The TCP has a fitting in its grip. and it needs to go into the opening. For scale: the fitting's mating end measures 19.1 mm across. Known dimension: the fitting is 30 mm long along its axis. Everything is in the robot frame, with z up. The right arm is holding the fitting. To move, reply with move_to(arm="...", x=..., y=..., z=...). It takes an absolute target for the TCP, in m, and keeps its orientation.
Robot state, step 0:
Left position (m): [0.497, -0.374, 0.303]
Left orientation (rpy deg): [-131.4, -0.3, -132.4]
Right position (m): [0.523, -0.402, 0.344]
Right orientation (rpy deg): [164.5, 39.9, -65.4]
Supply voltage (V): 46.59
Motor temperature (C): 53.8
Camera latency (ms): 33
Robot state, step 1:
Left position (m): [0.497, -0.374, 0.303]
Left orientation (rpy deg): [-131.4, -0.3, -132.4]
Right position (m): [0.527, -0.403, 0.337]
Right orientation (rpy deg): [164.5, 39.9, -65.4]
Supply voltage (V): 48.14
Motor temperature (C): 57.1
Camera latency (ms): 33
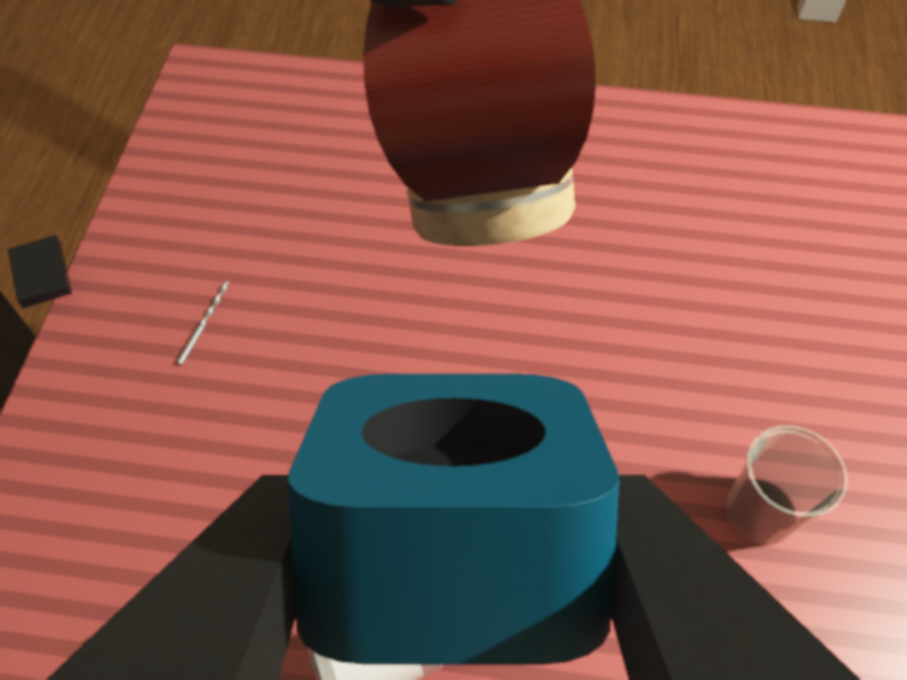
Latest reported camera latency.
33 ms
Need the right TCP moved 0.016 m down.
move_to(arm="right", x=0.527, y=-0.403, z=0.321)
